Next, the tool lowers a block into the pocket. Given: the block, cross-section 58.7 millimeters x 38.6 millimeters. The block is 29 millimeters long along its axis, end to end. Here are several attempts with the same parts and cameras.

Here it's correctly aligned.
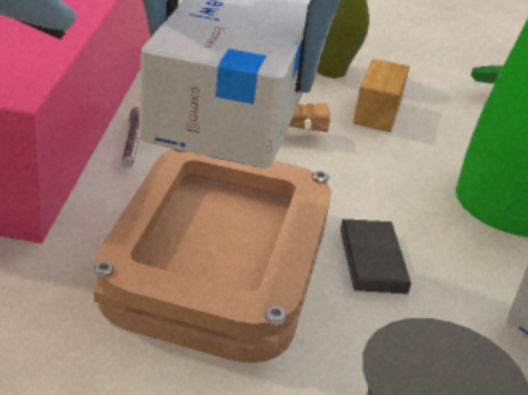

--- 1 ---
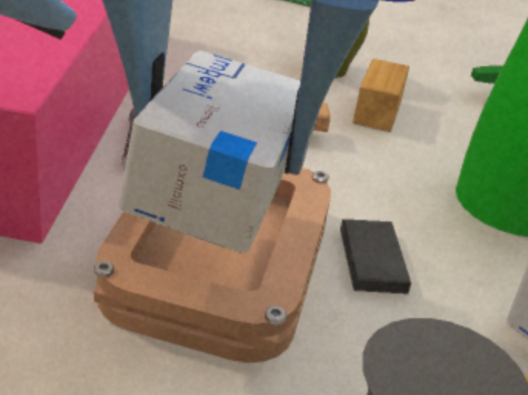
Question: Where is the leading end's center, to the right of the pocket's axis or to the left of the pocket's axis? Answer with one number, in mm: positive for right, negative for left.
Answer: -4
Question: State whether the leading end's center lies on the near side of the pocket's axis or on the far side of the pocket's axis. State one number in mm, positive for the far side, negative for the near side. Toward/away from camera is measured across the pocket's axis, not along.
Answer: -14
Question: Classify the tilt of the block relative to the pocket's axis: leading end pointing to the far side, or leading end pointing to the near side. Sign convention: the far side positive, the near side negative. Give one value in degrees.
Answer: -4
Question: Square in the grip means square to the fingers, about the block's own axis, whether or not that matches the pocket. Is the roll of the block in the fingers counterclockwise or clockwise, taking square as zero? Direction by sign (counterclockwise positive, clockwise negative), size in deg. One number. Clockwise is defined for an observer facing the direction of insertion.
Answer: 0
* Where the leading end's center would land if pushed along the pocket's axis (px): (204, 243)

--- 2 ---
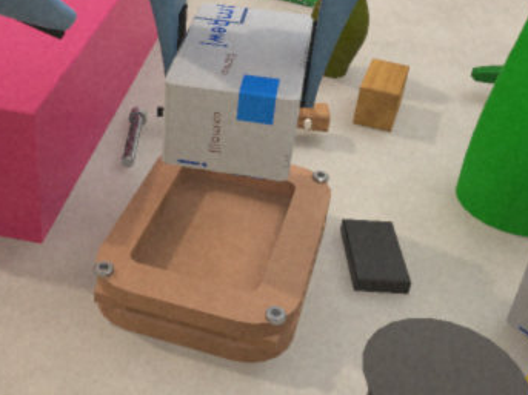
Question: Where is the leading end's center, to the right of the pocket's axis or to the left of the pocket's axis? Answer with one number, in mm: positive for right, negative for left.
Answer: +3
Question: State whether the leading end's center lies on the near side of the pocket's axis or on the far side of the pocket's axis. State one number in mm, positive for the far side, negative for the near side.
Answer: +14
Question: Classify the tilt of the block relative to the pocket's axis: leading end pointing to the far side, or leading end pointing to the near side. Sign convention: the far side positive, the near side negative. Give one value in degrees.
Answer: 0
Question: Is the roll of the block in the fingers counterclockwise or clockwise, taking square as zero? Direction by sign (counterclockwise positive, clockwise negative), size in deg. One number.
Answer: 0
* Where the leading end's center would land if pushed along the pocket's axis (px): (229, 195)
